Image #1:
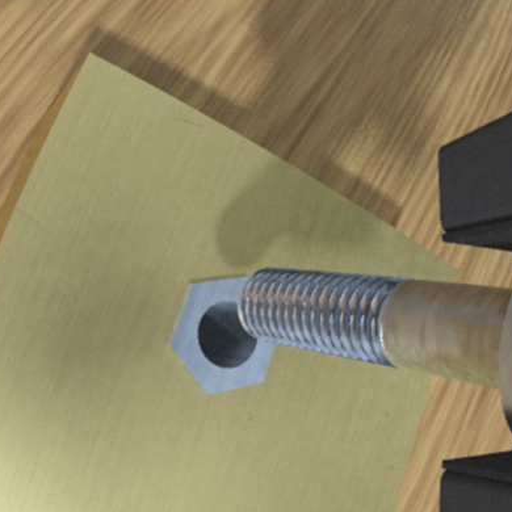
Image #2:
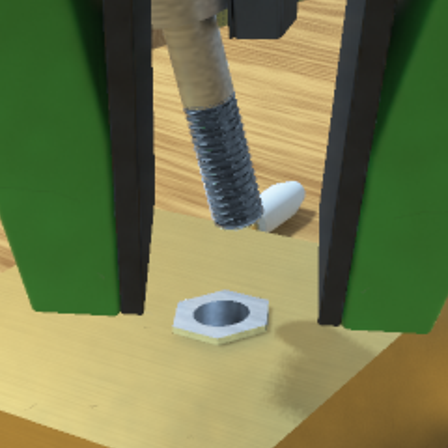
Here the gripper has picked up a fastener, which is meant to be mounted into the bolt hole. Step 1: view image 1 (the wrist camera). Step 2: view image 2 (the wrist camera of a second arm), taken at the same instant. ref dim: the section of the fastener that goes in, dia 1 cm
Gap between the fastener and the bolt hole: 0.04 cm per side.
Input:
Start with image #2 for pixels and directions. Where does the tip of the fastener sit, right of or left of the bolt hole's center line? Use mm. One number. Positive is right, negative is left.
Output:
5
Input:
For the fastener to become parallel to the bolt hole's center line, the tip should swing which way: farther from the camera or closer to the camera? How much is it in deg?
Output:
Closer, 5°
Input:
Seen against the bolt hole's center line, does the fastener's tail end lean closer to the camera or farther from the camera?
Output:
Closer
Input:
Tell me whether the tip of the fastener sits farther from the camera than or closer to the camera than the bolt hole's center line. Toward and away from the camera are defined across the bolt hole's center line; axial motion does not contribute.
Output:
Farther
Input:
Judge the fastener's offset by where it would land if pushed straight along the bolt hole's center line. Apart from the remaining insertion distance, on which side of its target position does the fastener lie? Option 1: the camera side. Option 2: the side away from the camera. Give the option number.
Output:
2
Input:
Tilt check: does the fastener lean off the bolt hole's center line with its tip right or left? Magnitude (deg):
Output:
Right, 10°
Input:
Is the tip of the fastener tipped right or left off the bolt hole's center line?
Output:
Right
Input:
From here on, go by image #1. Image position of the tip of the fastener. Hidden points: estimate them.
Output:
(265, 303)
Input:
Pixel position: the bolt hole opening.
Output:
(228, 334)
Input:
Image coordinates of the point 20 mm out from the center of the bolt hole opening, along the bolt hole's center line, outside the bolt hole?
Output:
(296, 331)
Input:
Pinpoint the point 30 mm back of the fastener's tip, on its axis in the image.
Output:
(444, 329)
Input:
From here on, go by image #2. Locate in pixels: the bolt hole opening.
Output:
(221, 313)
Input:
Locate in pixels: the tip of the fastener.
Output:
(239, 218)
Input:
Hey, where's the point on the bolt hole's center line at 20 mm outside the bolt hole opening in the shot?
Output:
(214, 217)
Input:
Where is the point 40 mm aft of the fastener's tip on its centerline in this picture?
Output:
(189, 21)
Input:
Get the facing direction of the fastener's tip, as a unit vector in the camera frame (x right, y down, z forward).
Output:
[0.23, 0.86, 0.46]
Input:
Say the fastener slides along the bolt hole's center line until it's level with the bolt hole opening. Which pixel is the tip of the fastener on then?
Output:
(244, 305)
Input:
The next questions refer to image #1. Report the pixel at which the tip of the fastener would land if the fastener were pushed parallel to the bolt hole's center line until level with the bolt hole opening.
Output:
(207, 310)
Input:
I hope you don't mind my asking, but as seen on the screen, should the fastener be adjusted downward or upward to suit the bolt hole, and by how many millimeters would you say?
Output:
Downward, 4 mm
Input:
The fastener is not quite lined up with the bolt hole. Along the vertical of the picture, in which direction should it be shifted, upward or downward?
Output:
Downward
